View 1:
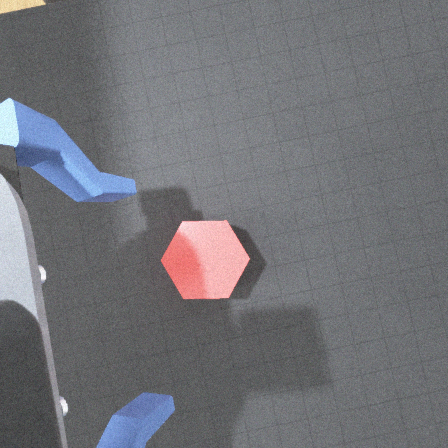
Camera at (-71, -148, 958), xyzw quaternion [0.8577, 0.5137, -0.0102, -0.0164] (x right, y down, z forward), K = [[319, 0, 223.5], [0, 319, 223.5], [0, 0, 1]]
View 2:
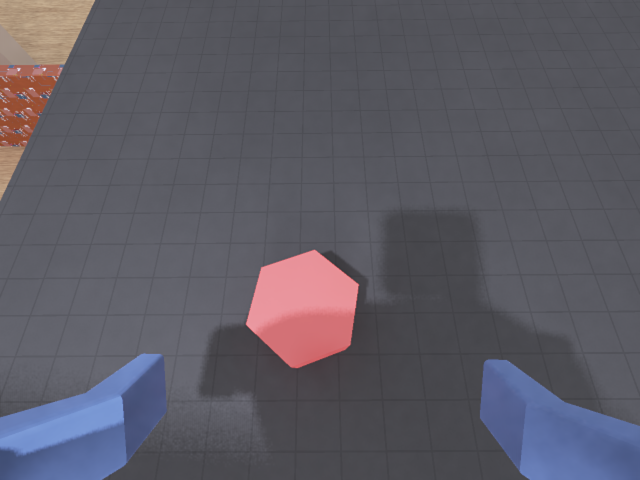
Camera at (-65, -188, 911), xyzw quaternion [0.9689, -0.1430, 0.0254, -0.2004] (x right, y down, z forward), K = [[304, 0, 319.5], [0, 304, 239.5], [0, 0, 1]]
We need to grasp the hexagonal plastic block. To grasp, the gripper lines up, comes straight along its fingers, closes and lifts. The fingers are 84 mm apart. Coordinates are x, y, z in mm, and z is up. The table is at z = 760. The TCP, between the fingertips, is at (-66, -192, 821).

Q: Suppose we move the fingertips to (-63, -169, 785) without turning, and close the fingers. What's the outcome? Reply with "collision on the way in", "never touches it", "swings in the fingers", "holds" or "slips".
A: holds

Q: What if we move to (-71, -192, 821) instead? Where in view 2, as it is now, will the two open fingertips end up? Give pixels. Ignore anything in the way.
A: (145, 390) and (463, 396)

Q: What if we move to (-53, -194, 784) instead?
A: (245, 377) and (467, 381)

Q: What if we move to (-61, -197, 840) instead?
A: (148, 408) and (560, 416)

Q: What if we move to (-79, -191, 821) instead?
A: (113, 396) and (433, 402)

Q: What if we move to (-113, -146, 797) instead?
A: (60, 293) and (279, 296)
